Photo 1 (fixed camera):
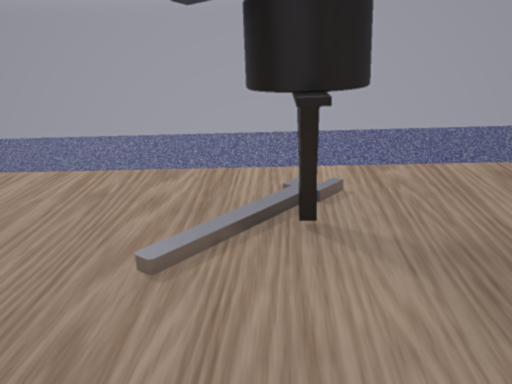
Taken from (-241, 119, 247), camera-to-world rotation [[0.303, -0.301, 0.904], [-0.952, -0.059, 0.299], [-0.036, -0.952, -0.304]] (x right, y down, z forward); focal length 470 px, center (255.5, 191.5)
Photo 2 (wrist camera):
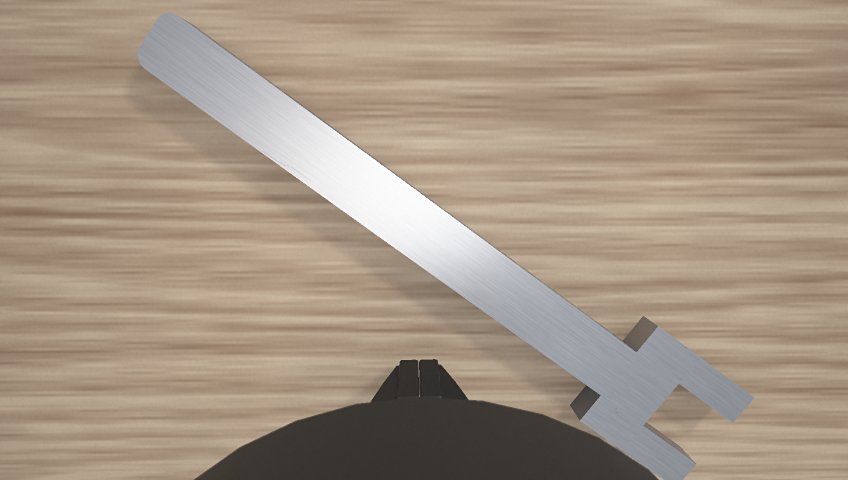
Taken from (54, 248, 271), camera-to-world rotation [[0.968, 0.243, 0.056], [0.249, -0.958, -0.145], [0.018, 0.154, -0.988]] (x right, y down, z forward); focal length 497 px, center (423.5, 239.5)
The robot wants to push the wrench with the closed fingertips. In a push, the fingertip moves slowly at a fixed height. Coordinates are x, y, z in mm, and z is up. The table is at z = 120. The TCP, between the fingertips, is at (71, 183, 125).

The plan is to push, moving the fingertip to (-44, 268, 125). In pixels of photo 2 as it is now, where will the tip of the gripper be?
(88, 0)

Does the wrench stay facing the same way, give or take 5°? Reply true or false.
true
